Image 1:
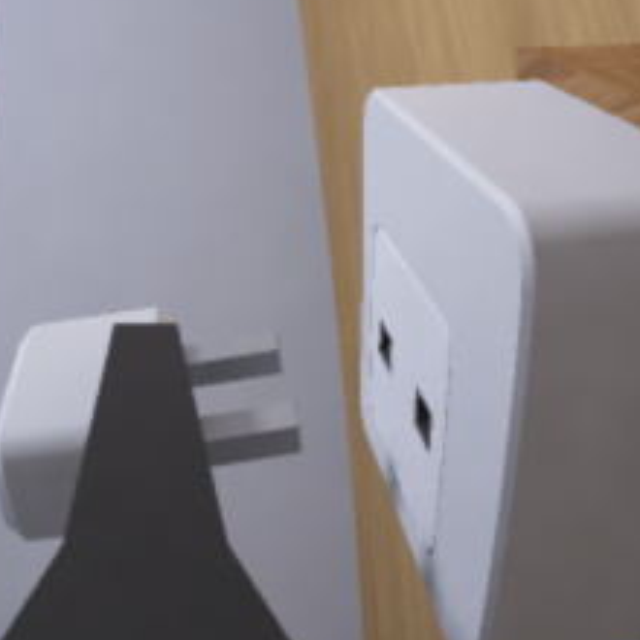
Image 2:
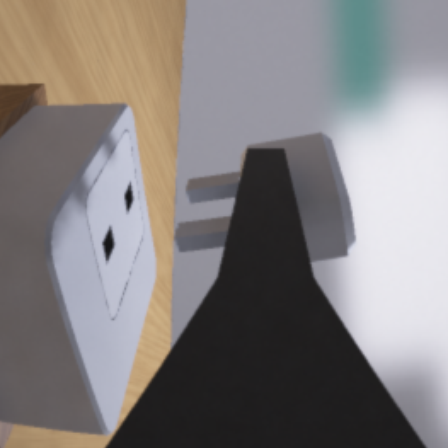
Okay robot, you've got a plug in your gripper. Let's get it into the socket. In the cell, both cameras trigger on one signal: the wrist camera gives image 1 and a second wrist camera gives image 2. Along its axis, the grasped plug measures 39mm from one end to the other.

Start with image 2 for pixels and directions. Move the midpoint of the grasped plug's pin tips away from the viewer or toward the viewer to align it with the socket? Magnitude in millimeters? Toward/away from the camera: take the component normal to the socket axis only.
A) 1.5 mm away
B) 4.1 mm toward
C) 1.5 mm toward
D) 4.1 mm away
C
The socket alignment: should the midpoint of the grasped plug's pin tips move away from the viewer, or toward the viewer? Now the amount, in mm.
1.5 mm toward
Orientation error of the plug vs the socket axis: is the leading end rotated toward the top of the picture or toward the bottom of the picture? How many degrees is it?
6° down
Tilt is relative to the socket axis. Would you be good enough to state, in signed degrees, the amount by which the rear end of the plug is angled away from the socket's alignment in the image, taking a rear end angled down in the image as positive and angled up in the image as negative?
-6°
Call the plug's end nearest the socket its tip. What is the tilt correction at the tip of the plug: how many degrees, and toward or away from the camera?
3° toward the camera
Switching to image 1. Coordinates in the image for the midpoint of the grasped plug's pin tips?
[290, 385]
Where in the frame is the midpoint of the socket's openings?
[402, 380]
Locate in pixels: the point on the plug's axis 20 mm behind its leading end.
[146, 409]
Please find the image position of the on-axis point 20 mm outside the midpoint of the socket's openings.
[258, 392]
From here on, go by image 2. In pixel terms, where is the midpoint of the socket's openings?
[119, 219]
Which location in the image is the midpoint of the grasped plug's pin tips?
[182, 213]
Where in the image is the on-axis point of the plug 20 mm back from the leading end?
[265, 200]
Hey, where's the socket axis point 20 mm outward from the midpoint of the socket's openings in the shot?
[201, 218]
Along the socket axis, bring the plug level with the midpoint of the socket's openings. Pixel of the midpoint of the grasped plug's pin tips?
[121, 213]
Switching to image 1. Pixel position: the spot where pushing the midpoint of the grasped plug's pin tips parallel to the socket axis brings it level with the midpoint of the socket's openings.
[399, 376]
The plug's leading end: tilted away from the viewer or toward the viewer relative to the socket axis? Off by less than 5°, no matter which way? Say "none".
none
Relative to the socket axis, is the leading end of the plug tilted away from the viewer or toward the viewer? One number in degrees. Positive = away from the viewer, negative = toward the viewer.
-4
